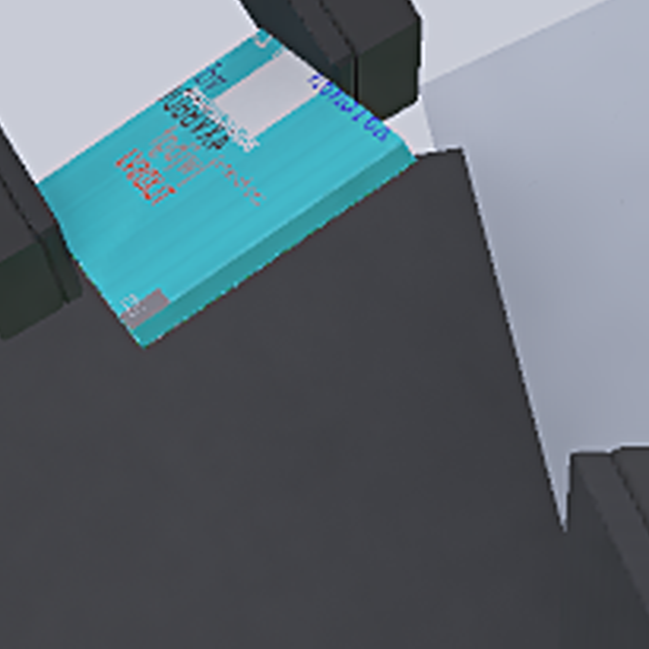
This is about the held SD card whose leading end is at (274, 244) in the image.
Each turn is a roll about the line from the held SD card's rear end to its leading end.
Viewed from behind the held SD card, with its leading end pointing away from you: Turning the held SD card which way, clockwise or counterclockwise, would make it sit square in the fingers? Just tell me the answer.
counterclockwise
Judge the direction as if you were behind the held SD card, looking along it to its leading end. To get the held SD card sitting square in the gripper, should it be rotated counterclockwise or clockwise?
counterclockwise
